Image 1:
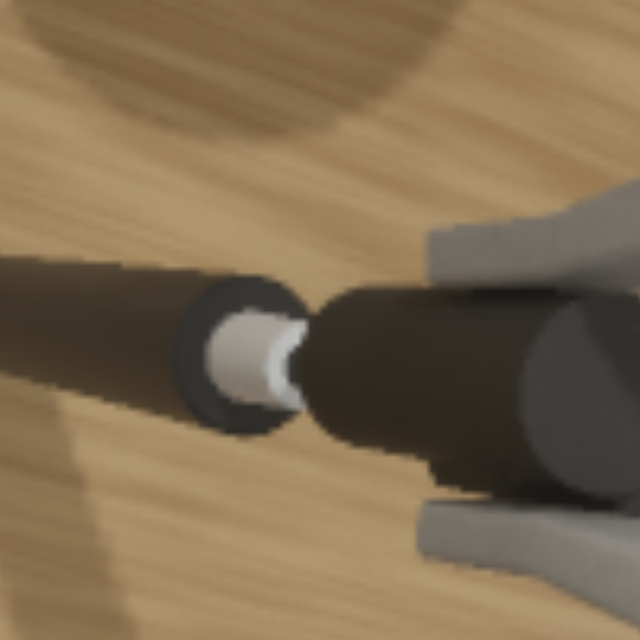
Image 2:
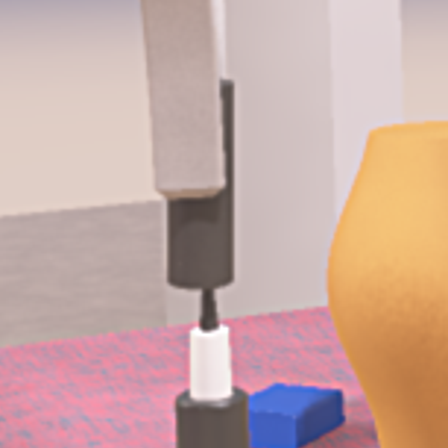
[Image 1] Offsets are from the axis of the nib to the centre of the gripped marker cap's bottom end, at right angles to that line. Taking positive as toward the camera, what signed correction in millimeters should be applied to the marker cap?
+1.3 mm
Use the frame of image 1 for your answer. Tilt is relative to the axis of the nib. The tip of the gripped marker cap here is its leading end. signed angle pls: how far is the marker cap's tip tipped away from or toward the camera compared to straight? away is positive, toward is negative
+3°
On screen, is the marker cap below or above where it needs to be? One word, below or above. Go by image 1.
above
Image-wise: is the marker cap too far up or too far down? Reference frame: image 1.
Too far up
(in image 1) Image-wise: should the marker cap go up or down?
Down
